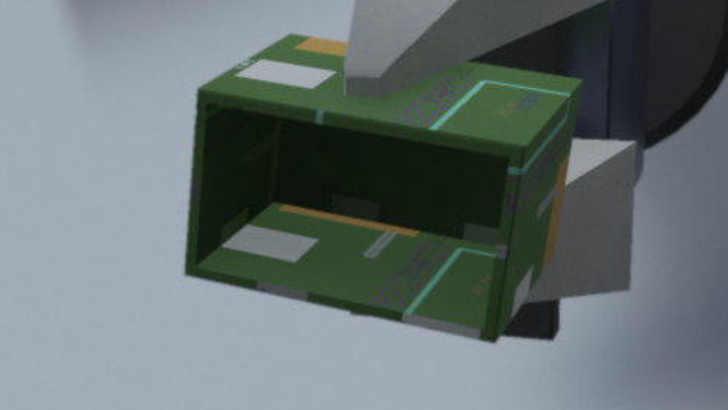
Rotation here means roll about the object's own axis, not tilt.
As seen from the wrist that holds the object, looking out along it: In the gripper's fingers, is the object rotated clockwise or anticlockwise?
anticlockwise

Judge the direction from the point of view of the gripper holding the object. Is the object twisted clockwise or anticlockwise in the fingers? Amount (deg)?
8° anticlockwise

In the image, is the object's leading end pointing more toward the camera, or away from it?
toward

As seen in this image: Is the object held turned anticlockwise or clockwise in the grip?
clockwise

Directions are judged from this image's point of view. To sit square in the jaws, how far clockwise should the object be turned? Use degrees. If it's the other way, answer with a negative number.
-8
